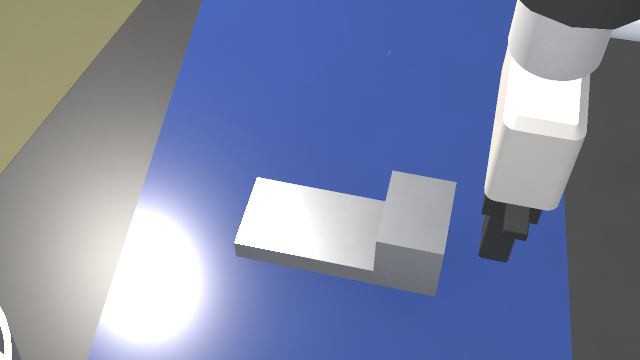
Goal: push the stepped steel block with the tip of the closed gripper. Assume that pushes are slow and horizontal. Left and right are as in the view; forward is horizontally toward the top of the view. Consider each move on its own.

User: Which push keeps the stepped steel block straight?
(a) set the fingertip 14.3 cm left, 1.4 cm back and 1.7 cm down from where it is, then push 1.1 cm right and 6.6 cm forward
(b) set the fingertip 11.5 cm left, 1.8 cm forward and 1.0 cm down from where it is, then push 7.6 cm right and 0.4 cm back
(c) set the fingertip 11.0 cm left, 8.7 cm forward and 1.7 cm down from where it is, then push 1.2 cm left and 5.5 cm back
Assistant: (b)
